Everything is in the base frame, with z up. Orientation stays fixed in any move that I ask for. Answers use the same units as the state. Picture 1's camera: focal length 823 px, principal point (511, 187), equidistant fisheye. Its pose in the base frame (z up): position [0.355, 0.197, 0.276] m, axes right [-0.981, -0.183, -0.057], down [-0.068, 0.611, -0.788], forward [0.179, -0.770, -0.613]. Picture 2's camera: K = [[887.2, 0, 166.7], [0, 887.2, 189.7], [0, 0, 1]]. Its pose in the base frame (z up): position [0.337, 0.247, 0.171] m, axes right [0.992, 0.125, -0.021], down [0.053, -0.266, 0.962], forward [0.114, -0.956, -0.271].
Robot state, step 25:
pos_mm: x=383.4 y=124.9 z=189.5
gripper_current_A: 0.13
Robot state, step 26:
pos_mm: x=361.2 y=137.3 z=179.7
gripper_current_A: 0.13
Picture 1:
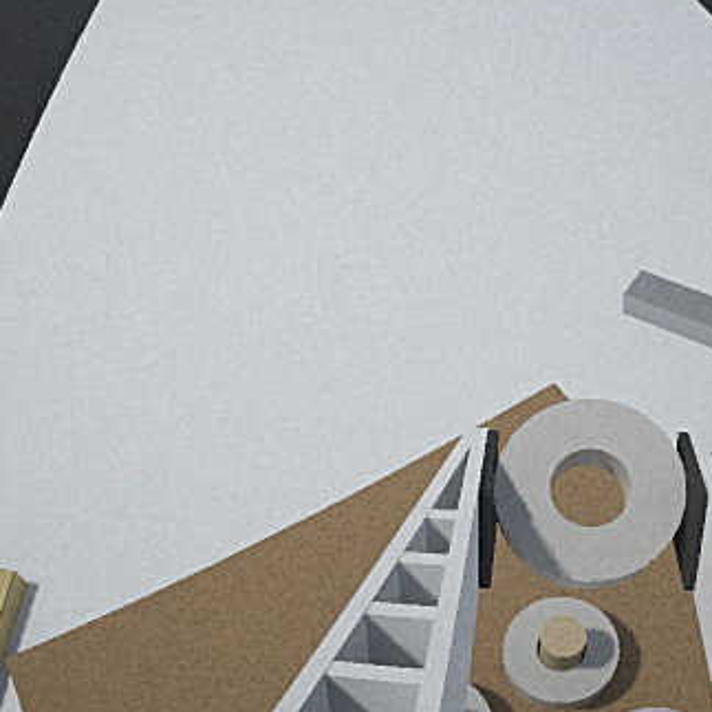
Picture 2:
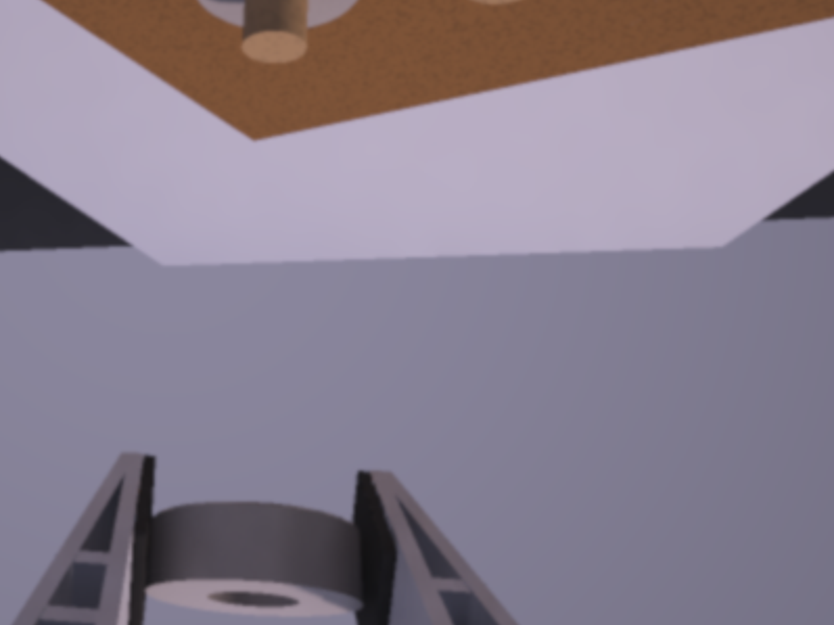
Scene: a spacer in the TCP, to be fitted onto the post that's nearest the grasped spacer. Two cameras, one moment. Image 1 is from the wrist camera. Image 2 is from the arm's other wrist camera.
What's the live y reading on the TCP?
137.3 mm
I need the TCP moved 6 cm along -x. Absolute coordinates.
x=301.2 y=137.3 z=179.7
